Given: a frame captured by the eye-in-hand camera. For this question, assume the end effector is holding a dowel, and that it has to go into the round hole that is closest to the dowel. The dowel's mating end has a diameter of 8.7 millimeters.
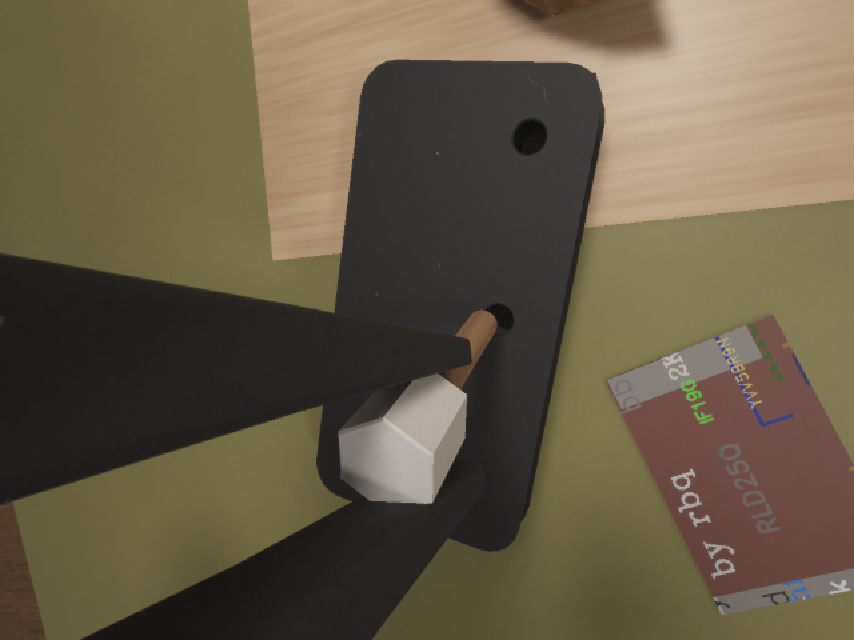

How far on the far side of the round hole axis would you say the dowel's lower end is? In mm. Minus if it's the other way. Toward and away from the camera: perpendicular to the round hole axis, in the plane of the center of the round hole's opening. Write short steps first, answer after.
Tip at x=482, y=324, round hole at x=497, y=320
Gap along the axis ≈ 11.2 mm
Pushed straight in, it lands at x=492, y=320
Its miss has a component of 4.4 px to the far side
Scale that way ≈ 3.07 px/mm
Offset = 4.4 / 3.07 = 1.4 mm
So: 1.4

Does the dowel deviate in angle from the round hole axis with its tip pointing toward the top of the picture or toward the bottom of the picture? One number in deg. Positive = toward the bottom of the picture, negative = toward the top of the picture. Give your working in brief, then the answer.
Tip at x=482, y=324
50 mm back along its center line: x=424, y=409
If it were straight, that would be at x=415, y=348
The difference has a component of 60.9 px toward the bottom of the picture
At about 4.82 px/mm, that's 60.9 / 4.82 = 12.6 mm
Its rear end leans asin(12.6 / 50) = 15° that way, so its tip points toward the top of the picture
So: -15
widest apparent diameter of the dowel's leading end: 29 px
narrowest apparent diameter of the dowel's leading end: 26 px
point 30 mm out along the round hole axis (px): x=468, y=330
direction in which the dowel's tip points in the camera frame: [0.34, -0.35, 0.87]
